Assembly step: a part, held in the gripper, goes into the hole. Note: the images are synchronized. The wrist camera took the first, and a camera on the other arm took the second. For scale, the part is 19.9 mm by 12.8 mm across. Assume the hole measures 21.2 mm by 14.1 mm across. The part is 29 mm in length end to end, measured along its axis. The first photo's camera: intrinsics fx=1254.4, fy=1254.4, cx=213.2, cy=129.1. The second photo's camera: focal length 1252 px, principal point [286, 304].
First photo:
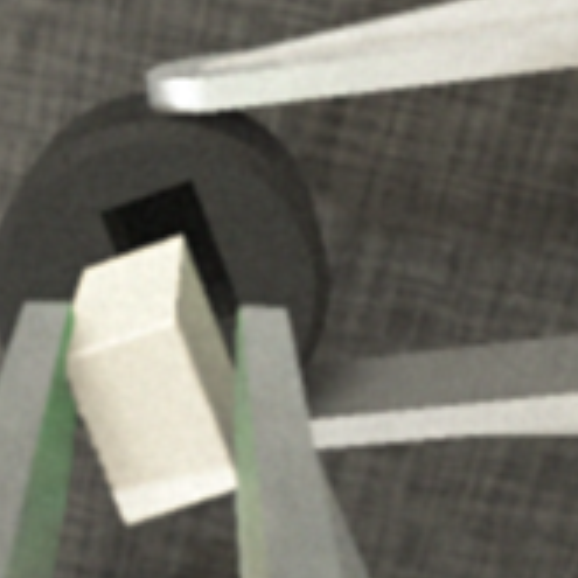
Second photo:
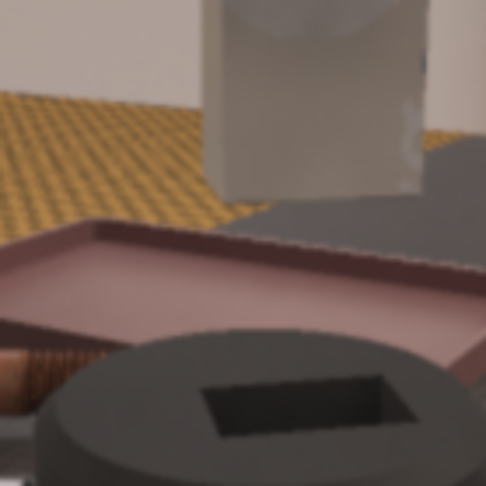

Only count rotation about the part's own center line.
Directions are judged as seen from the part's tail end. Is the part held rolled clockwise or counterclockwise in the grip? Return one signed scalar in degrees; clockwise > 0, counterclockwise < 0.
-21.7
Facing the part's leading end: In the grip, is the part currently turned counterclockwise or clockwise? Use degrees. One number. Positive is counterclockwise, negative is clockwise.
-21.7
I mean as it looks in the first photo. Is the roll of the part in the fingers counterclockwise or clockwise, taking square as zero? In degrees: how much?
21.7° counterclockwise
